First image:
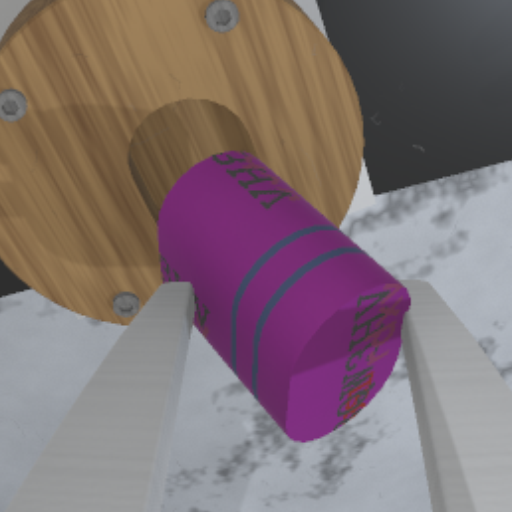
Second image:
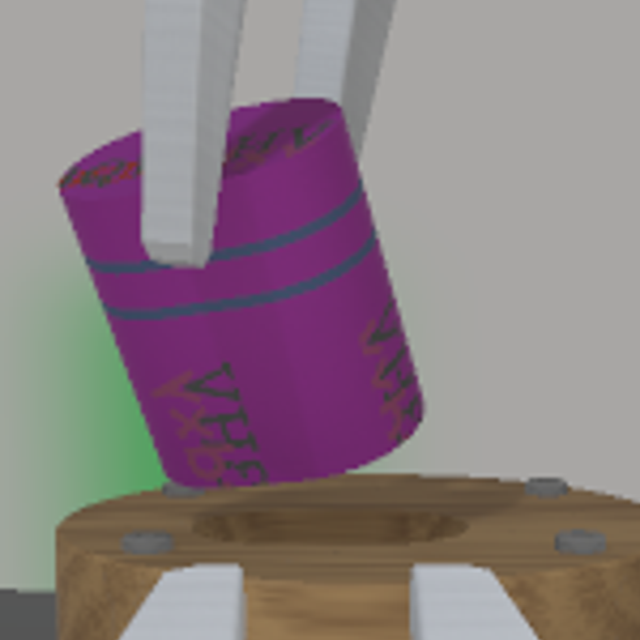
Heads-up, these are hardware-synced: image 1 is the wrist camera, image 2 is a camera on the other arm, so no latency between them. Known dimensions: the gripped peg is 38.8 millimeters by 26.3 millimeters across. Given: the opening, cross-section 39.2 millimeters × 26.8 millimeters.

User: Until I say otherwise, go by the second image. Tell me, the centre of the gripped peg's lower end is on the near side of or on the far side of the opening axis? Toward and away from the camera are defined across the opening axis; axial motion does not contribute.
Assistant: far side

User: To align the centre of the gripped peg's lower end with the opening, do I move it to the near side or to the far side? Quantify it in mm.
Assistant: near side, 0.7 mm

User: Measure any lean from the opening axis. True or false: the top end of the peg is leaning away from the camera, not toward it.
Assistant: False

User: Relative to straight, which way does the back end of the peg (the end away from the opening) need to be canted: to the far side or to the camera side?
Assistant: Far side

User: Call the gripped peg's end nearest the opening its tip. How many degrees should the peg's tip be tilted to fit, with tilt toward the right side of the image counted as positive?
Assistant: -15°

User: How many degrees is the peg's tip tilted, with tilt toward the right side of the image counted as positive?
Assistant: 15°

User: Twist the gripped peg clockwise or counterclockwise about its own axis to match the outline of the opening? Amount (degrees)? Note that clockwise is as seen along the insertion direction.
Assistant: counterclockwise, 17 degrees

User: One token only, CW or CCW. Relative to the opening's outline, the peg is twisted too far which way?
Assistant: CW

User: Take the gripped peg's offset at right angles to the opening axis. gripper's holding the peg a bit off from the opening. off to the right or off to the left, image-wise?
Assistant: to the left

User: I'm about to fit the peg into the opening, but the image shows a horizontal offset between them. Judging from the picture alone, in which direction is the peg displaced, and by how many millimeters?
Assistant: Left, 5.3 mm.

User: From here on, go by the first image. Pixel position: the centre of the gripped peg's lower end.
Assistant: (215, 231)

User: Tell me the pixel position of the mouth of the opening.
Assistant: (200, 179)

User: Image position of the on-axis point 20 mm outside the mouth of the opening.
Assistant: (212, 229)

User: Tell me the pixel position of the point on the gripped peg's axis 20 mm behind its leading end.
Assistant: (271, 289)

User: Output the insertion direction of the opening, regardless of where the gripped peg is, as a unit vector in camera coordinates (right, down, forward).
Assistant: [-0.21, -0.57, 0.79]

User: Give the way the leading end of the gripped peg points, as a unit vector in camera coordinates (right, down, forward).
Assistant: [-0.59, -0.57, 0.56]

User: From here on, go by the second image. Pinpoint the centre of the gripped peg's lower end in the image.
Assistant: (291, 433)

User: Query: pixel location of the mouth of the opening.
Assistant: (329, 526)

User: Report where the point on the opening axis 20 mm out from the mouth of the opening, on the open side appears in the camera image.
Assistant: (329, 384)

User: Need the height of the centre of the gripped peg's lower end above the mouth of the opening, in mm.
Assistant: 13.1 mm

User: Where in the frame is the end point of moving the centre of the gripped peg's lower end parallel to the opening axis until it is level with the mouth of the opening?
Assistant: (292, 525)

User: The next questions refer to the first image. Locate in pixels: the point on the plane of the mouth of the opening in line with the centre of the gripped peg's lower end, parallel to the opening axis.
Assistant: (207, 199)

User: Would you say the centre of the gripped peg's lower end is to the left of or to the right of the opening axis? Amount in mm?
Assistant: right, 0.4 mm
